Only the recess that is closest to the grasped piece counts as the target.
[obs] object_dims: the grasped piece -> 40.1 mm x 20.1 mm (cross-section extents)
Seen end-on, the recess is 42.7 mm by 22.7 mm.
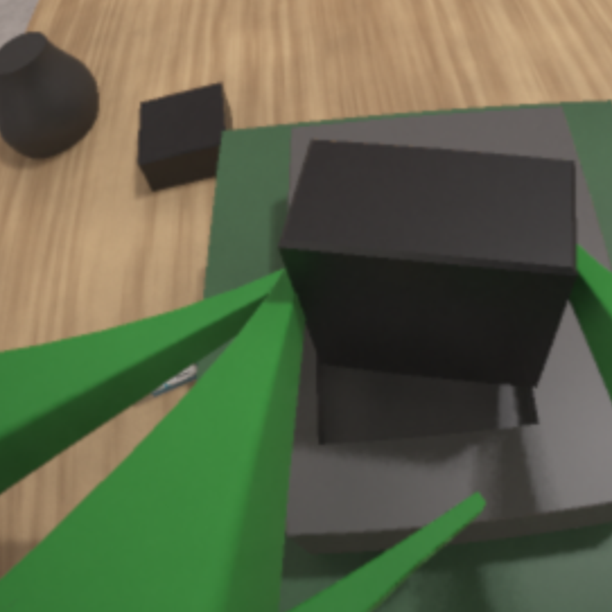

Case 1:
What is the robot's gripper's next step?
Twist the grasped piece 13° anticlockwise, as seen from its top. Move the grasped piece 2 mm to the left and 7 mm nearer to the camera. Then guide it straight in.
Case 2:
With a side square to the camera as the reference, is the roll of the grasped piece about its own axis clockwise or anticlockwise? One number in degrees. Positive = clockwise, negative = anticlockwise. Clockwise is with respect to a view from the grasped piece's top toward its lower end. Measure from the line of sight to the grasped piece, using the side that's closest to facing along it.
7
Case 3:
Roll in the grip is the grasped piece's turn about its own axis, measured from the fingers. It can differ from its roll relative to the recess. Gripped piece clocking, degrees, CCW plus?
-13°
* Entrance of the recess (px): (423, 382)
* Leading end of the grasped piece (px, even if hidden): (434, 330)
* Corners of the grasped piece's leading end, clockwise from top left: (344, 279), (536, 298), (532, 385), (326, 362)
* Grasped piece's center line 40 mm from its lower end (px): (433, 200)
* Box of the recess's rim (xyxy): [315, 321, 539, 444]
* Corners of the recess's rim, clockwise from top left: (315, 339), (520, 321), (539, 424), (318, 444)
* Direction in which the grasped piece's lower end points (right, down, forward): [0.03, 0.57, 0.82]
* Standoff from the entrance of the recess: 9 mm
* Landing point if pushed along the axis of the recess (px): (434, 350)
